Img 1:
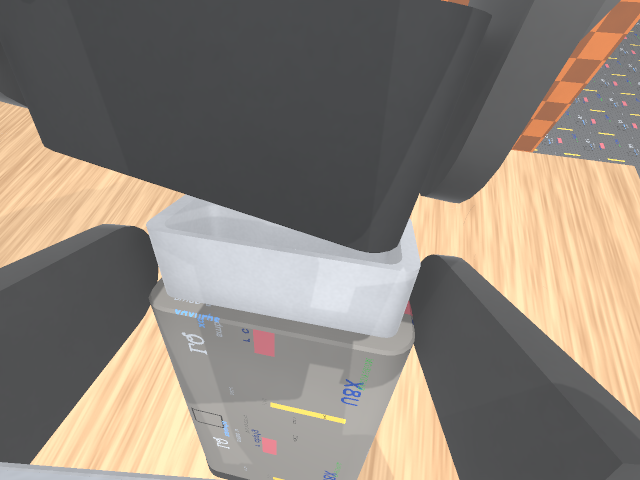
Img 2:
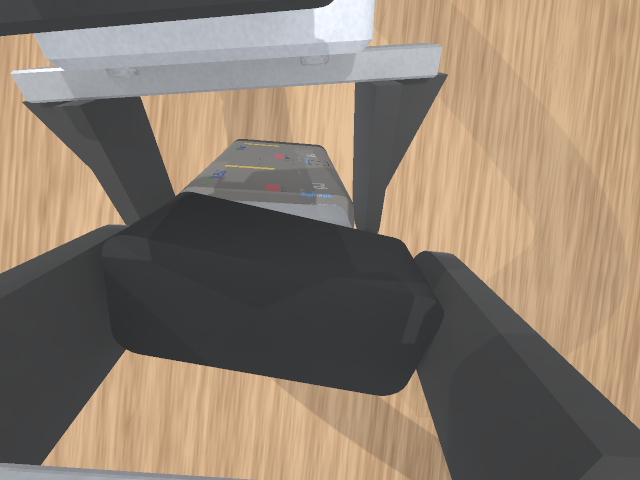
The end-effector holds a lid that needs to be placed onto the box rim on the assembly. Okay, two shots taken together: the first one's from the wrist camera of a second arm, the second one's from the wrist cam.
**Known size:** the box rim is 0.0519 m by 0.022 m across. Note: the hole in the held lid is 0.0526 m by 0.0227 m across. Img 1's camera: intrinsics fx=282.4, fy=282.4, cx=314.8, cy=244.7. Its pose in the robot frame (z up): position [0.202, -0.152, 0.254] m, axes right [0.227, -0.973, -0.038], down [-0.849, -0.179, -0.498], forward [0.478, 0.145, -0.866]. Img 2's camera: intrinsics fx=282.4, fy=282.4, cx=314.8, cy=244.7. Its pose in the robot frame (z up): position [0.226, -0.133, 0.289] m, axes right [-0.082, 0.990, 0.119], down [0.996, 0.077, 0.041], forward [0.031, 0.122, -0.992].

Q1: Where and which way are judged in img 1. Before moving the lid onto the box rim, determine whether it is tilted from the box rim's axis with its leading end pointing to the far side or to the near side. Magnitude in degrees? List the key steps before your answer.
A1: Leading end at (238, 166)
20 mm back along its center line: (237, 9)
If it were straight, that would be at (225, 8)
The difference has a component of 1.4 px to the near side
At about 1.21 px/mm, that's 1.4 / 1.21 = 1.2 mm
Its back end leans asin(1.2 / 20) = 3° that way, so its leading end points to the far side
Final answer: far side, 3 degrees
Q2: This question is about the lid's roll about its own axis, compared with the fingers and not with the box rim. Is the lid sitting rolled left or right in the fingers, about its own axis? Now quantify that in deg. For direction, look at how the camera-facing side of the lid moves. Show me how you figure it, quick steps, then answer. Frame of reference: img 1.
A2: Across its leading end, its midline runs from (104, 127) to (403, 215)
Square in the fingers, that would run from (84, 132) to (403, 204)
So it's rolled about 8° left
Final answer: left, 8 degrees
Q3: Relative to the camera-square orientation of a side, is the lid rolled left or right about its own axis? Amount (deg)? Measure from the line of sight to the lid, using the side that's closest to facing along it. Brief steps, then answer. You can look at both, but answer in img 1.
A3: Across its leading end, its midline runs from (104, 127) to (403, 215)
Square to the camera, that would run from (33, 154) to (388, 176)
So it's rolled about 31° left
Final answer: left, 31 degrees
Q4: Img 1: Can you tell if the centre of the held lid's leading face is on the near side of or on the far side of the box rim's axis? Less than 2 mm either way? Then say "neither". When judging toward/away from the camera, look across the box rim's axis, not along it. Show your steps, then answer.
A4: Img 1: leading end at (238, 166), box rim at (288, 220)
Img 2: leading end at (286, 262), box rim at (263, 259)
Let g be the gap along the axis, d the offset away from img 1's camera, and s the offset to the right in img 1
s ≈ -8.7 mm
In img 1 it looks 8.5 mm out along the axis: 0.87 g + 0.49 d + 0.04 s = 8.5
In img 2 it looks 5.5 mm across the axis (right is positive): 0.46 d - 0.89 s = 5.5
Solving: g = 12.9 mm, d = -4.9 mm
Final answer: near side
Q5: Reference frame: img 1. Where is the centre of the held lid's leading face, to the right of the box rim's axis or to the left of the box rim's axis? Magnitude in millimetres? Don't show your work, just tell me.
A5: left, 8.7 mm
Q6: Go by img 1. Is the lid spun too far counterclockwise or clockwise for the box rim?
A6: Clockwise
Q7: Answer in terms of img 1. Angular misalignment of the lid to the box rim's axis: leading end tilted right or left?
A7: left
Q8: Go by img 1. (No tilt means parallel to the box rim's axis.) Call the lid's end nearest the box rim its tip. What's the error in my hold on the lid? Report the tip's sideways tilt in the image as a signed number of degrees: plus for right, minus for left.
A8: -4°
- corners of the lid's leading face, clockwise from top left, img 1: (26, 143), (156, 116), (408, 185), (395, 264)
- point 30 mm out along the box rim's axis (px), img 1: (291, 44)
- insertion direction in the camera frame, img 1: [-0.07, 0.83, 0.56]
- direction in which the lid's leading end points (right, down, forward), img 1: [-0.15, 0.79, 0.59]
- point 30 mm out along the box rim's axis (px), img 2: (250, 338)
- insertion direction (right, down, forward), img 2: [-0.07, -0.49, 0.87]
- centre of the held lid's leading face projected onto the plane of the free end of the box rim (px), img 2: (287, 237)
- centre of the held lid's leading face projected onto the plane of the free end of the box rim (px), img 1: (244, 234)
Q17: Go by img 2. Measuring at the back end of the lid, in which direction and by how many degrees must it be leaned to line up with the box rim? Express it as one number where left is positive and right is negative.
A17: -5°
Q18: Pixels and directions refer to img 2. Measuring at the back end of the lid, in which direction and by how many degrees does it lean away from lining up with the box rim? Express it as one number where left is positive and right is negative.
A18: +5°
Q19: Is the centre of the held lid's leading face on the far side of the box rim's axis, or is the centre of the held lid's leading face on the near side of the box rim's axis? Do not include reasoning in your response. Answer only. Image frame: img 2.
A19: near side
